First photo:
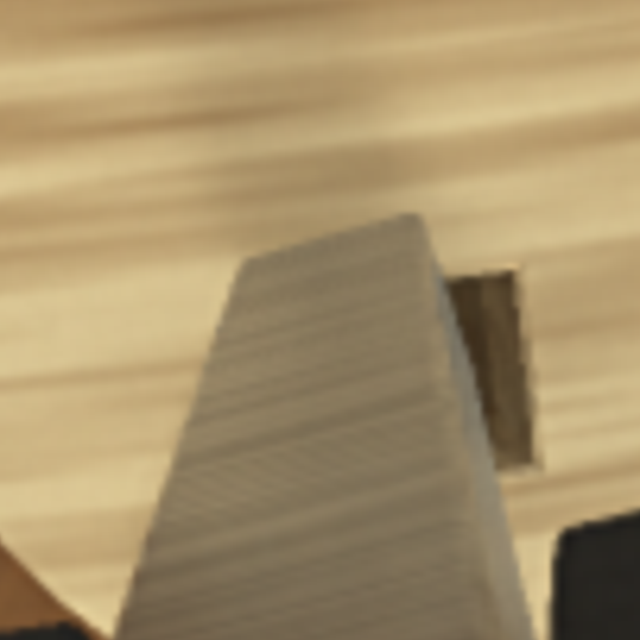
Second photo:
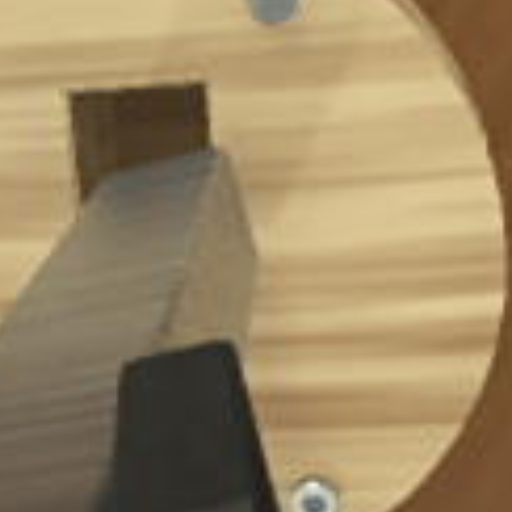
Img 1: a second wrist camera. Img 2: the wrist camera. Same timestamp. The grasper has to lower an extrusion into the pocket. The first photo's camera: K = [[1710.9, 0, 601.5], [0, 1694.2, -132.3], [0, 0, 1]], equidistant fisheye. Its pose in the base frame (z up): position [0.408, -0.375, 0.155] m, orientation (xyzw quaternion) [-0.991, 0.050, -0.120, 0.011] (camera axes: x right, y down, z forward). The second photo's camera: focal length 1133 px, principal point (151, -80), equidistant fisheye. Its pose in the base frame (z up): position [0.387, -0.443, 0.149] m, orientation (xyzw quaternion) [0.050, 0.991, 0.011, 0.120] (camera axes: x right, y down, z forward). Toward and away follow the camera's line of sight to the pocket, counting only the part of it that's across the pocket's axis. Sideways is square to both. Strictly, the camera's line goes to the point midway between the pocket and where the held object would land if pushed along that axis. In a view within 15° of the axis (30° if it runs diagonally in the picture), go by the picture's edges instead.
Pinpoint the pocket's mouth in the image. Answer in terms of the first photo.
(423, 385)

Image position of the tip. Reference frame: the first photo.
(356, 326)

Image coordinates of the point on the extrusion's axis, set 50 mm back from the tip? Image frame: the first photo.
(352, 573)

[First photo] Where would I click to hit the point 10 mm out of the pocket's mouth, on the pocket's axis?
(442, 420)

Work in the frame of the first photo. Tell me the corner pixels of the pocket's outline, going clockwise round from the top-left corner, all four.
(306, 299), (515, 271), (537, 465), (334, 496)

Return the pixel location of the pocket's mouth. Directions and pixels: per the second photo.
(141, 158)

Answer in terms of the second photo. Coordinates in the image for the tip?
(181, 221)

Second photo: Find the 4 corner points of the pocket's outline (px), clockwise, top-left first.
(66, 93), (204, 84), (218, 224), (81, 228)

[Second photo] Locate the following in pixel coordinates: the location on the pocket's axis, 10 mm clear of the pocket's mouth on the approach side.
(119, 180)

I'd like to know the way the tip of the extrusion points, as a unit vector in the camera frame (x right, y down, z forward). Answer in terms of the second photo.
[0.13, -0.02, 0.99]

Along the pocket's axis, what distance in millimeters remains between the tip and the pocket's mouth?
4 mm

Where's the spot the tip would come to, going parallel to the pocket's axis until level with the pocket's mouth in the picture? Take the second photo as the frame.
(188, 211)

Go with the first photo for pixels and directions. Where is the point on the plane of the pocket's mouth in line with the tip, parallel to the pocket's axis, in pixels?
(351, 314)

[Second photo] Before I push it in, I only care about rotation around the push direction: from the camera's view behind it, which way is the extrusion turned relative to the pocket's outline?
Counterclockwise

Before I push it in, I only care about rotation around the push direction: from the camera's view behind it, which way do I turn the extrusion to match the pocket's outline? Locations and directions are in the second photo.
Clockwise

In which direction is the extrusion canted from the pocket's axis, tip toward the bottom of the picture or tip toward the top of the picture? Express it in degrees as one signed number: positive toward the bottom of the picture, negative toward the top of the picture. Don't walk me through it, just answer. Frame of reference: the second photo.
1

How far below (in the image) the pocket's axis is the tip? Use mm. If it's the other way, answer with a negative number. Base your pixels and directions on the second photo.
6

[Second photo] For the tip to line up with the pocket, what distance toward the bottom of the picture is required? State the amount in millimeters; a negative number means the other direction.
-6

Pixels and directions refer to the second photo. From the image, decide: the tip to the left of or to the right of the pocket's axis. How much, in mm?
right, 6 mm

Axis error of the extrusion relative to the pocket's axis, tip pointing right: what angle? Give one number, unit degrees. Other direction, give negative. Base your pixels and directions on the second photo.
-6

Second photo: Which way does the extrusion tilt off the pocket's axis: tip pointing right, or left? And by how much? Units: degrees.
left, 6 deg
